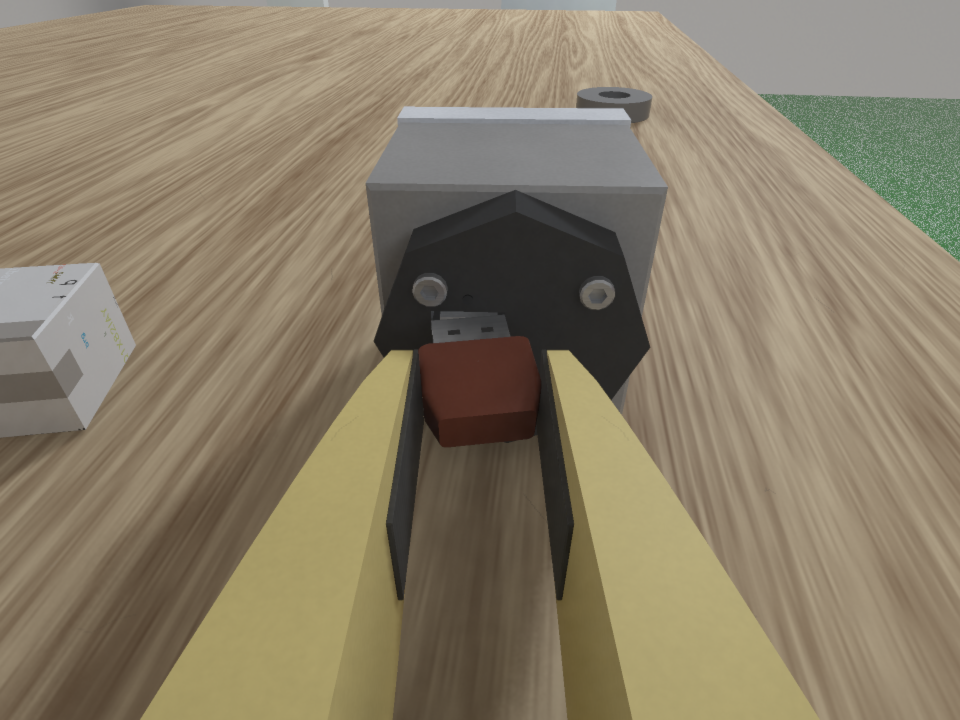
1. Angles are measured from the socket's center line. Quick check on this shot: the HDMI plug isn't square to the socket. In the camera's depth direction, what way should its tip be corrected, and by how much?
Away from the camera, 5°
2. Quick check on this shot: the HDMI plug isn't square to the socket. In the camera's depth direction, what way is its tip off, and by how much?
Toward the camera, 5°
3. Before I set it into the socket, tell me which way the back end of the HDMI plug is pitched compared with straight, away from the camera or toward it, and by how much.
Away from the camera by 5°
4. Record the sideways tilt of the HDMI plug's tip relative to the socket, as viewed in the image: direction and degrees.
Left, 10°
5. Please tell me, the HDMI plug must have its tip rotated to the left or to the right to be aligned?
To the right.
